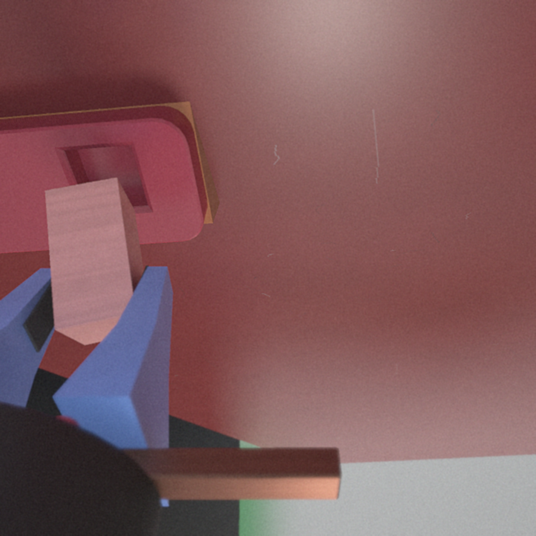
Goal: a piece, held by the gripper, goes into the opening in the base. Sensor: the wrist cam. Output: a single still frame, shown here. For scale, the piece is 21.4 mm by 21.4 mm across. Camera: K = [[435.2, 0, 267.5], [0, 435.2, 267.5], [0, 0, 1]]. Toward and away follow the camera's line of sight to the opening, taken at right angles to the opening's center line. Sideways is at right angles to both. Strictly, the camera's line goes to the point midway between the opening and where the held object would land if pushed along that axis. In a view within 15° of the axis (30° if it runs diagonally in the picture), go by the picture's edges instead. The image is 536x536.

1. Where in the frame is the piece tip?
(93, 200)
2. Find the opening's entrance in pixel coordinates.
(106, 181)
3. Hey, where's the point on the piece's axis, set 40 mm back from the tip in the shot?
(106, 317)
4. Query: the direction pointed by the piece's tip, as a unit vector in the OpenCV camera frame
[-0.23, -0.91, 0.34]
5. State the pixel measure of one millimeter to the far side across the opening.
2.4
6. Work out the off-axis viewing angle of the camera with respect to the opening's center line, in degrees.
33 degrees
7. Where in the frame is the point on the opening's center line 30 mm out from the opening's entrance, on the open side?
(74, 227)
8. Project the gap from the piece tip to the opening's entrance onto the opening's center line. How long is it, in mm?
13.3 mm
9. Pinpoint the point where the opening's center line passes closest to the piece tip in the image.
(93, 200)
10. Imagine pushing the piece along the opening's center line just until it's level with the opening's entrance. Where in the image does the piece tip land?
(105, 182)
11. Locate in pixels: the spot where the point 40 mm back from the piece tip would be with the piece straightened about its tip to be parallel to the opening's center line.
(41, 277)
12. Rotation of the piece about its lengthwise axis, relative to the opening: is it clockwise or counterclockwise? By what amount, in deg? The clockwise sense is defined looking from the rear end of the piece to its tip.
clockwise, 3 degrees
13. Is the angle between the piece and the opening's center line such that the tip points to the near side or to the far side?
near side
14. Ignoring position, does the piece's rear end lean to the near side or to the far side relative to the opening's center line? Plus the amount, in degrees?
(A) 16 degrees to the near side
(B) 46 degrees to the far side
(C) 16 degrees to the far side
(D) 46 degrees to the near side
C
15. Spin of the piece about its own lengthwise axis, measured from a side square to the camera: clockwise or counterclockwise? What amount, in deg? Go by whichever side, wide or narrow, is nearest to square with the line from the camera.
counterclockwise, 15 degrees
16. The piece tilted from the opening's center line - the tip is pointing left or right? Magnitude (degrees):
left, 31 degrees
